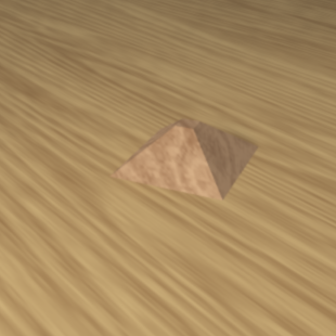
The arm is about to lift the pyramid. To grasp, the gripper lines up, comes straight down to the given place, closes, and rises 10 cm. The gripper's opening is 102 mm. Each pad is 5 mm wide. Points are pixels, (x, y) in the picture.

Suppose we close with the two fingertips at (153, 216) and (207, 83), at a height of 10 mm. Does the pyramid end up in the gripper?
No
